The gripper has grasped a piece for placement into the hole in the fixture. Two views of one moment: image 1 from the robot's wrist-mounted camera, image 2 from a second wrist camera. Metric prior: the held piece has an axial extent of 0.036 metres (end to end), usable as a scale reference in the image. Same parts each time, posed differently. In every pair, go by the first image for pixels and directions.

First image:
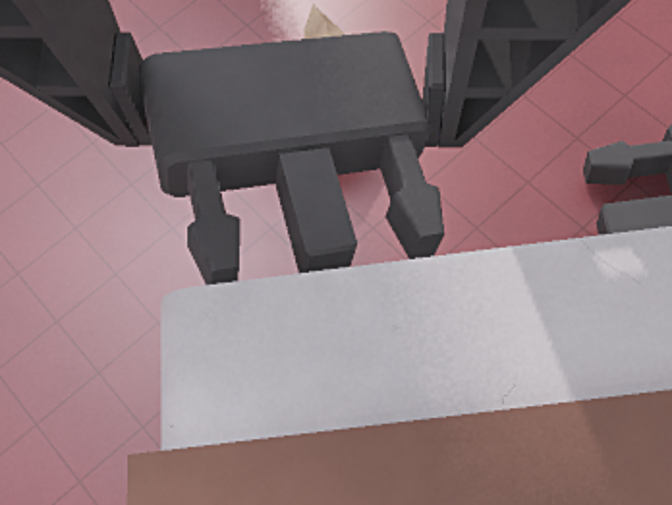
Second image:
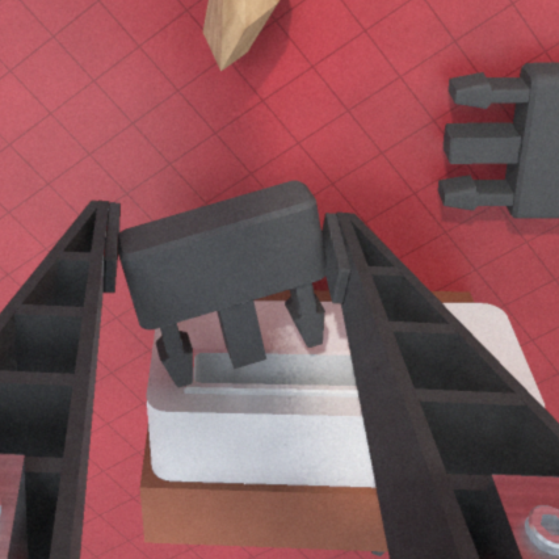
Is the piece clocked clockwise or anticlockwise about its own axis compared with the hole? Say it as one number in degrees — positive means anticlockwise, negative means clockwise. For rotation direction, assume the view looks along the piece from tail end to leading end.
15

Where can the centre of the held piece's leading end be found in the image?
(329, 264)

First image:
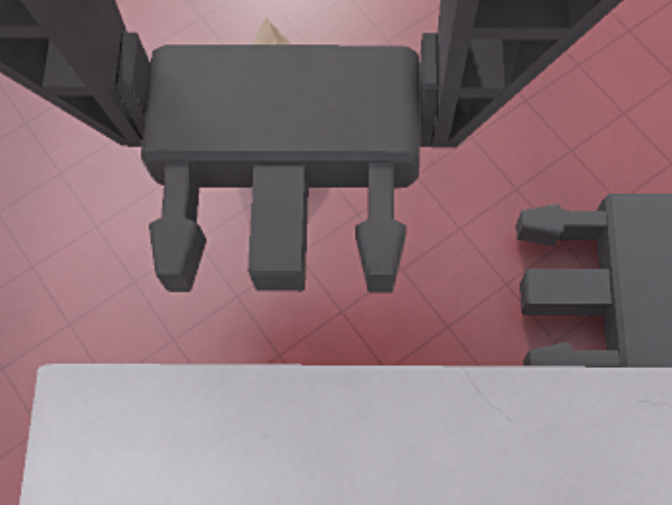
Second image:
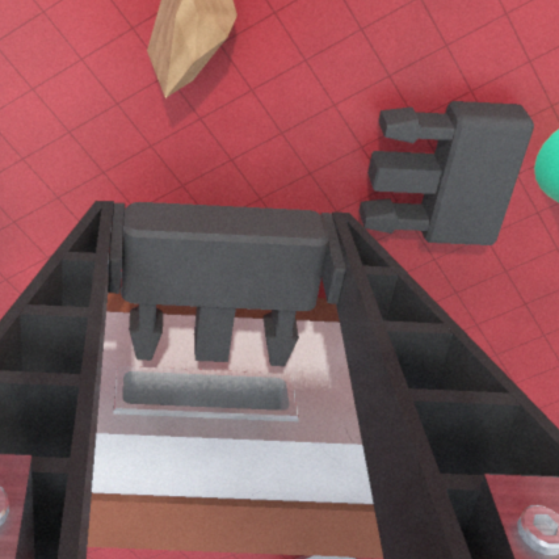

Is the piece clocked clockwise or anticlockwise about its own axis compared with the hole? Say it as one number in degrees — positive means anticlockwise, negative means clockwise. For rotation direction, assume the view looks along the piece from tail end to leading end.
0

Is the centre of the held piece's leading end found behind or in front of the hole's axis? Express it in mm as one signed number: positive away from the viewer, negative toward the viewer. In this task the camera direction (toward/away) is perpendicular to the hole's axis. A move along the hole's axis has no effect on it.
0.0

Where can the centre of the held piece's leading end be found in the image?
(277, 283)

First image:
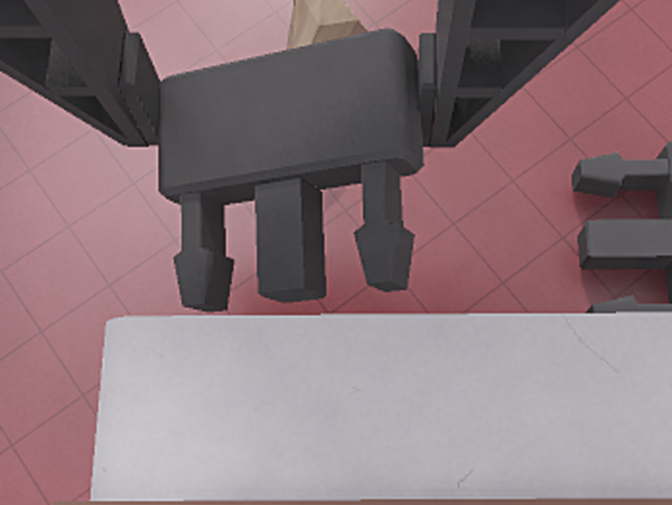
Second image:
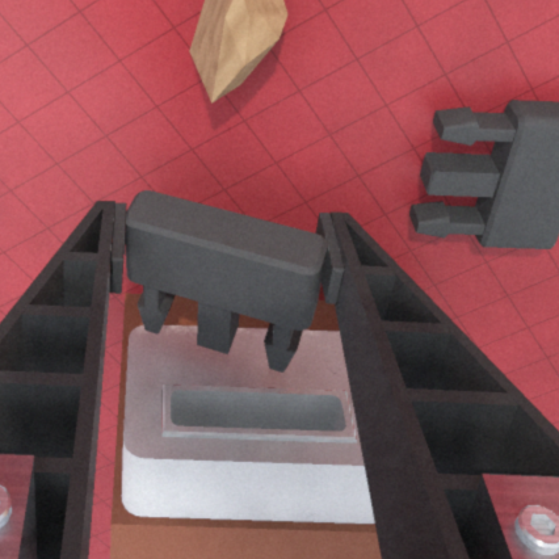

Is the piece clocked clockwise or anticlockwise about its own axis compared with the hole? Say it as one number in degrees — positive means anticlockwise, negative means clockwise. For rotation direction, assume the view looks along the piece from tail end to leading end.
-20

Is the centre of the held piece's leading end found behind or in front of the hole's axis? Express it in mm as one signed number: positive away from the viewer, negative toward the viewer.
13.7

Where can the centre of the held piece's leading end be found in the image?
(293, 298)

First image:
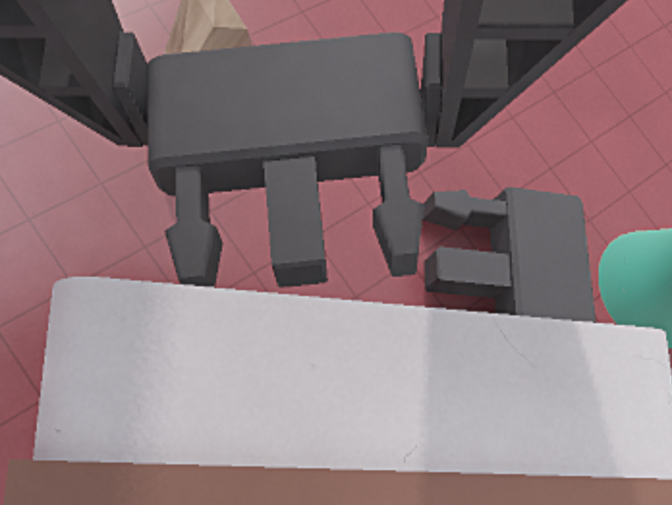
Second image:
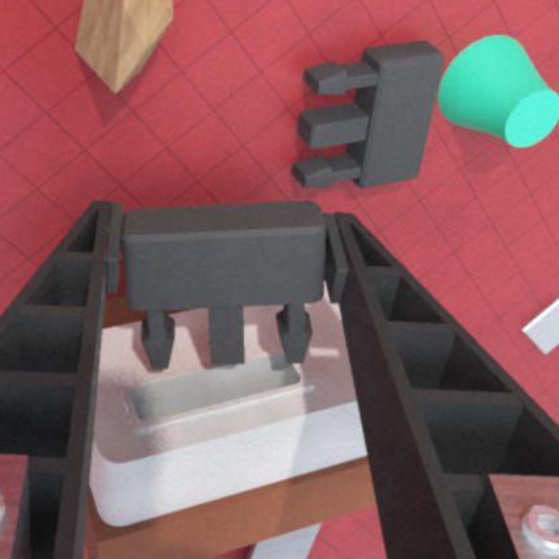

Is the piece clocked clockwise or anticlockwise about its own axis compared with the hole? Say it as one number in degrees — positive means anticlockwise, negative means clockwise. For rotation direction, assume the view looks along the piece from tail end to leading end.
-19

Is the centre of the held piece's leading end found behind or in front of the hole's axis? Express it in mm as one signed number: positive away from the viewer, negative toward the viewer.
3.2

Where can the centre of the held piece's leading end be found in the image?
(300, 276)

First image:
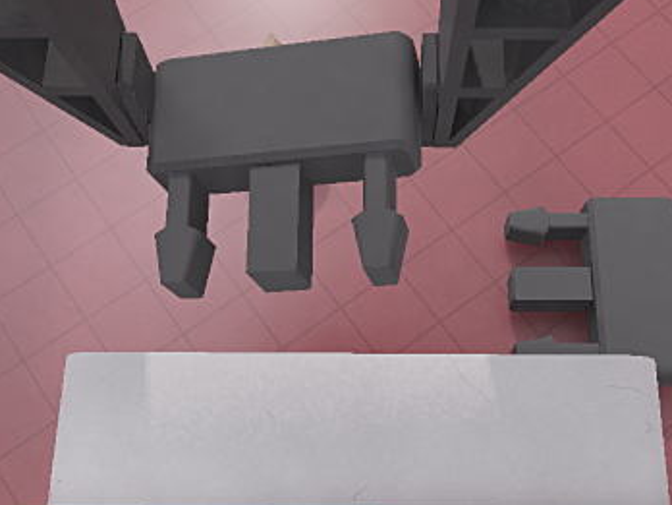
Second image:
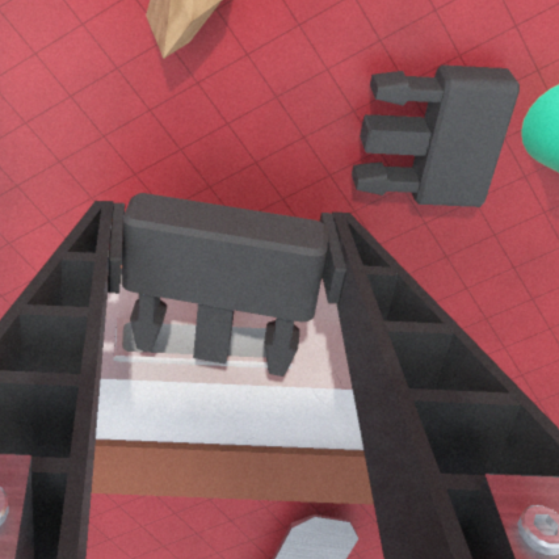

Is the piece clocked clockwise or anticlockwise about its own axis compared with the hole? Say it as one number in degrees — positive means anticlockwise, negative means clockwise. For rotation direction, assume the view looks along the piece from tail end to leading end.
-11

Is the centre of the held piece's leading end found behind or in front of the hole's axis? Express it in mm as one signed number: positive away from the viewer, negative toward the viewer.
-11.3

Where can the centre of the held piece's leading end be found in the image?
(279, 283)

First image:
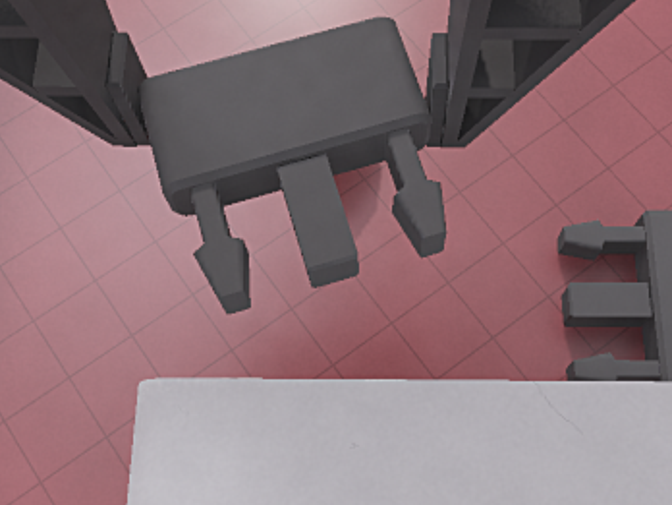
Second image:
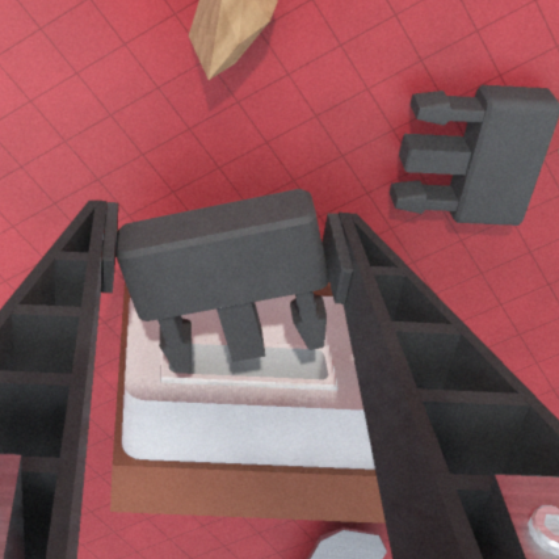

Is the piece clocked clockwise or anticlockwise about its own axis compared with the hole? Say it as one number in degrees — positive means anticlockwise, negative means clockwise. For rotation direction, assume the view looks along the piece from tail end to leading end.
0

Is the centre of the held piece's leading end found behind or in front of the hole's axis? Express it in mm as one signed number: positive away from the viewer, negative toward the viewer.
-9.2

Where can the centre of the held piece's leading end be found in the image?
(335, 273)
